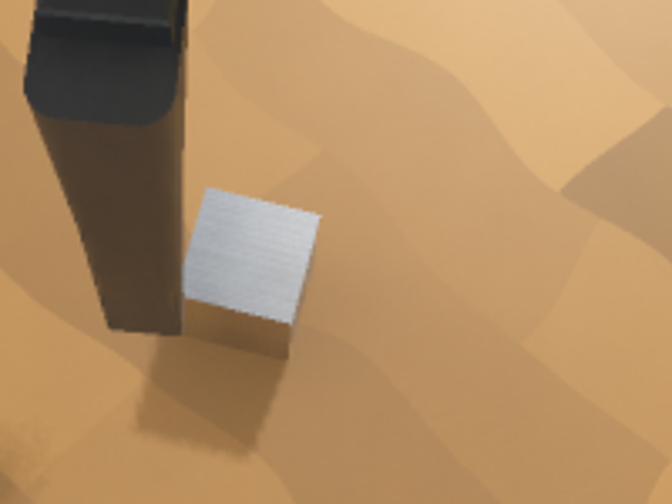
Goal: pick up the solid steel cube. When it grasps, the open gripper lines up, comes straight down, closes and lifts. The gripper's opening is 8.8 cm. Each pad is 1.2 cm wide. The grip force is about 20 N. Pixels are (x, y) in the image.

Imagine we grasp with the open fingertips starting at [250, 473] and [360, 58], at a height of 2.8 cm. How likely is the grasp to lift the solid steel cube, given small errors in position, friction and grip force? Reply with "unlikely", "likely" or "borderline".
unlikely
